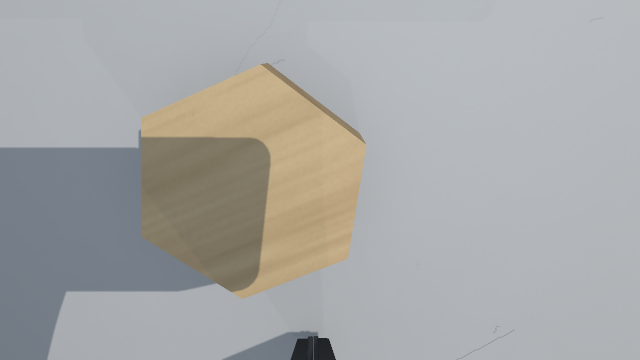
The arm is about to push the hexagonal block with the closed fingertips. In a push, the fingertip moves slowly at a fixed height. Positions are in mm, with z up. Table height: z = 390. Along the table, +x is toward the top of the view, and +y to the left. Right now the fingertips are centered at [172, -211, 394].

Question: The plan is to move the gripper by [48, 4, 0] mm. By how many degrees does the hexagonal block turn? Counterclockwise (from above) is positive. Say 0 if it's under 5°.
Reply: 21
